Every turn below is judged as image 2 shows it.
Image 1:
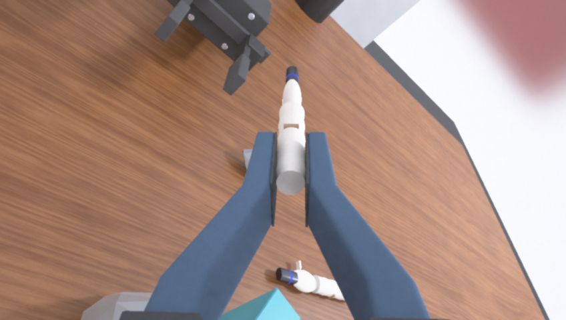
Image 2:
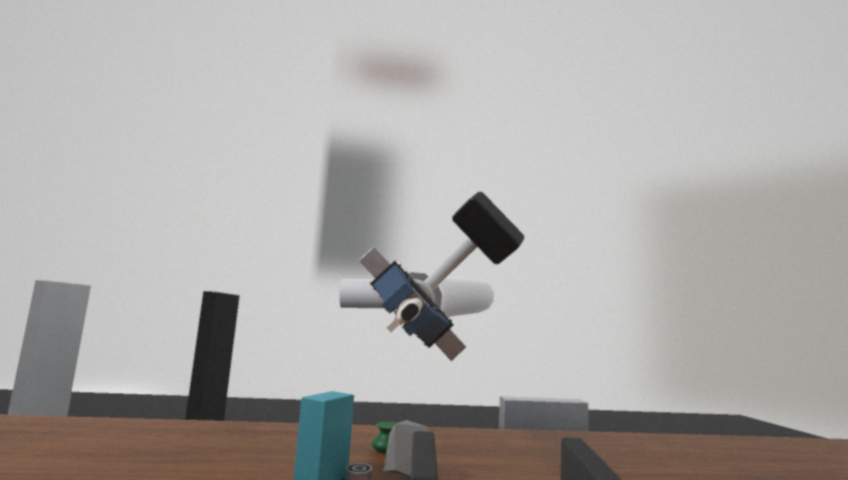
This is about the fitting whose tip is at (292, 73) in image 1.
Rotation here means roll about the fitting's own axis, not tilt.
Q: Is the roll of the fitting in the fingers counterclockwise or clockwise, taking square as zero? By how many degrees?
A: 0°
